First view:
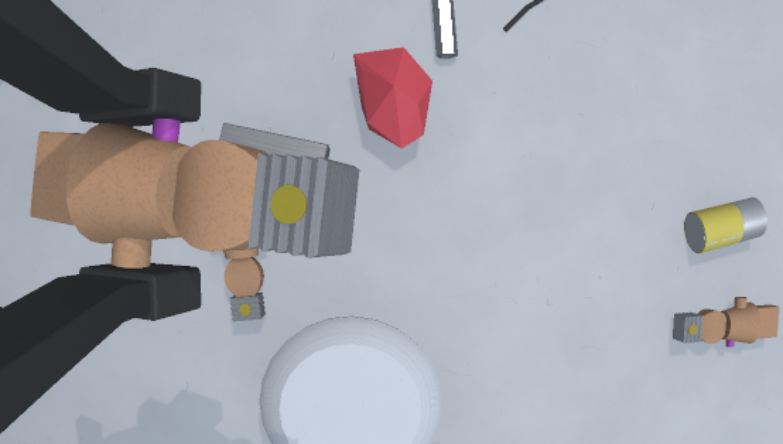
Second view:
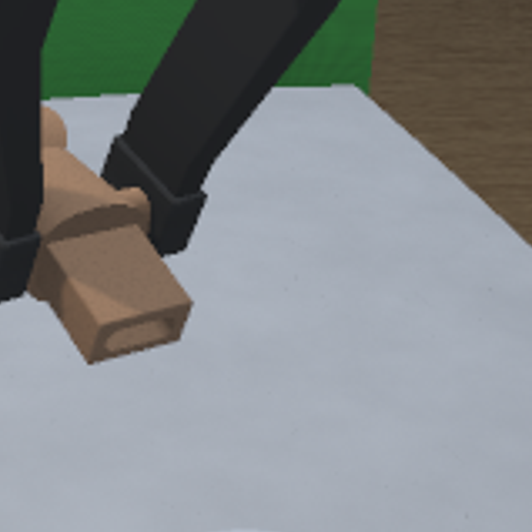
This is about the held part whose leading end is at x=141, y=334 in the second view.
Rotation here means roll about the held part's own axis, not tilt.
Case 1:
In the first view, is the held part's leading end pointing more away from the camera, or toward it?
away
